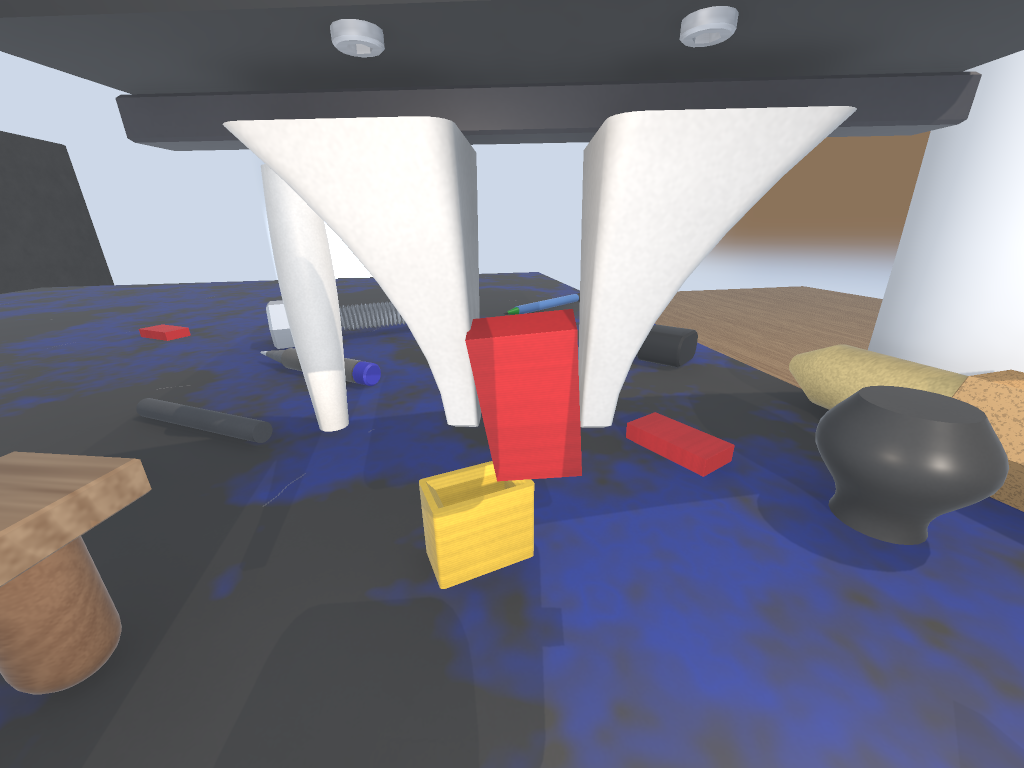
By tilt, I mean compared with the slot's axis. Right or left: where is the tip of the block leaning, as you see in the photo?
right
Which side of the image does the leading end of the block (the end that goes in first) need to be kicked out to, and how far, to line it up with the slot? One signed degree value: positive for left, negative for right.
7°
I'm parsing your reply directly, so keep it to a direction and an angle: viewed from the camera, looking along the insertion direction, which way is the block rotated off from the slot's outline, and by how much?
clockwise 27°
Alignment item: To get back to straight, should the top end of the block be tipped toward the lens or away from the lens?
The top end should be tipped 16° away from the lens.
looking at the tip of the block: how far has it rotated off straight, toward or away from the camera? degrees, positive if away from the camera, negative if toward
+16°
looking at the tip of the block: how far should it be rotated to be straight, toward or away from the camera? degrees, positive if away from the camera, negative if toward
-16°
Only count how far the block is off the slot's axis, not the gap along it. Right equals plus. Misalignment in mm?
14.1 mm
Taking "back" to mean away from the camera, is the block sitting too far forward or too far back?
too far forward
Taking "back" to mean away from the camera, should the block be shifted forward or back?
back
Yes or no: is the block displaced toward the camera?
Yes
